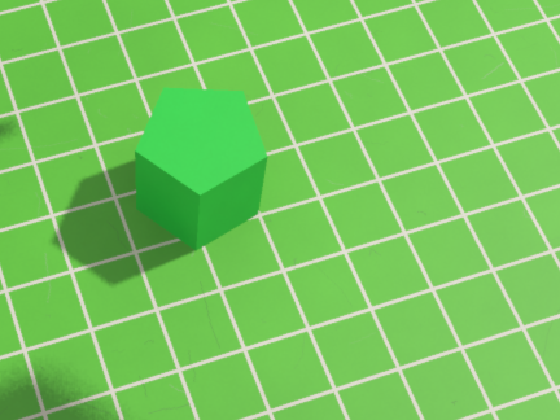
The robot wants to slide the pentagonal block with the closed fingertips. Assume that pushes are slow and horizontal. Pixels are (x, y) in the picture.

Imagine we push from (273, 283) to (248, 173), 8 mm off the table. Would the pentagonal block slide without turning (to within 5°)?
No

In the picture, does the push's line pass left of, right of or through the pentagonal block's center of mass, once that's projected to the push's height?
Right of it

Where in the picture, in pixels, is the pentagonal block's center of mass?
(199, 166)

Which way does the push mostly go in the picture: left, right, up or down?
up
